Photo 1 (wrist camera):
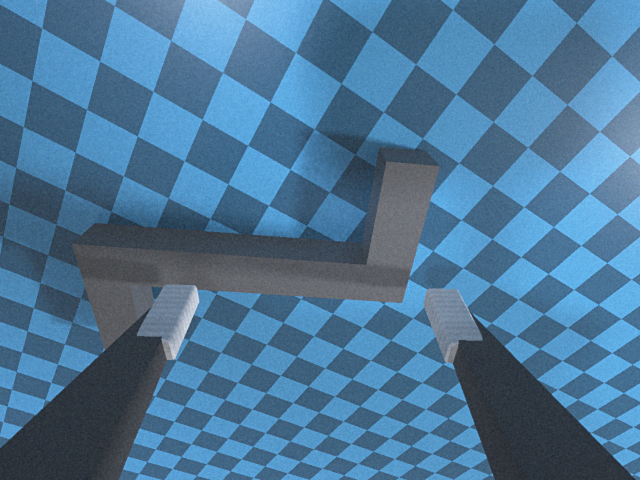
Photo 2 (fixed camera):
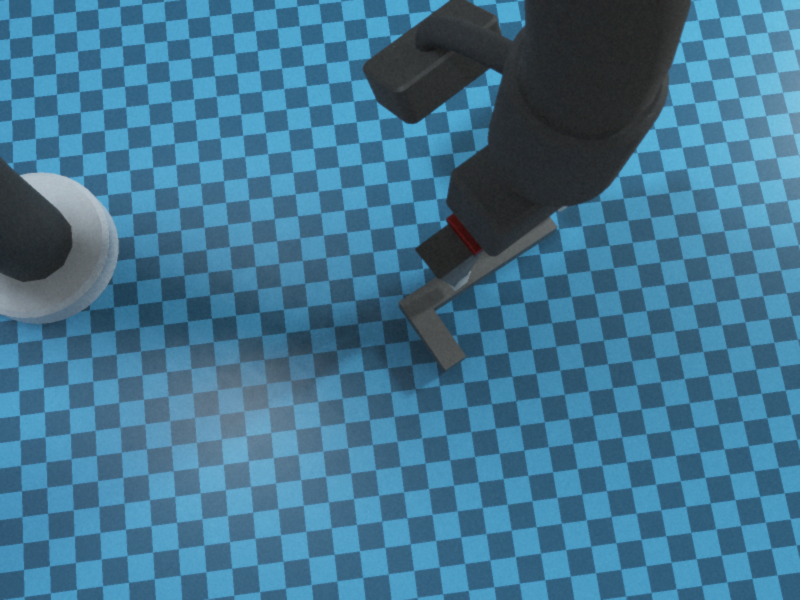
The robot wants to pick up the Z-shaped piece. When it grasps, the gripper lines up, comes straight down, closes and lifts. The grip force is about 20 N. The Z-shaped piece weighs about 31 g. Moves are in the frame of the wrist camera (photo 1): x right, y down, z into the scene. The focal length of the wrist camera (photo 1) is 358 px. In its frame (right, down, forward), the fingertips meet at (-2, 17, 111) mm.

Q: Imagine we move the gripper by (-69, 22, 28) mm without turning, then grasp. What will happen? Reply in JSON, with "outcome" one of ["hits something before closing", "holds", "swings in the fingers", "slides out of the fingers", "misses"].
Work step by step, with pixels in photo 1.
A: Open fingertips: (42, 340) and (225, 342)
Their height above the table: 8 mm
Way in: clear.
The fingers overlap it by 6 mm from their tips.
Width at the pads: 14 mm
Once gripped, the pads press on it head-on.
Weight: about 31 g
Center of mass: (249, 263), 60 mm horizontally from the middle of where it's gripped
The pads can hold that.
Answer: {"outcome": "holds"}

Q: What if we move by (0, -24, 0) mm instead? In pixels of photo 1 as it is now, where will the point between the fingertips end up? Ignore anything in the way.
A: (312, 218)

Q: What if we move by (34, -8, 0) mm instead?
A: (422, 268)

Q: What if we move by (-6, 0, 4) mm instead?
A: (293, 293)

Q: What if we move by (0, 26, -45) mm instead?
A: (307, 476)

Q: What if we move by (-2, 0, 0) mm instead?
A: (304, 295)

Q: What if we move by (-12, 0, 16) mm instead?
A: (278, 288)
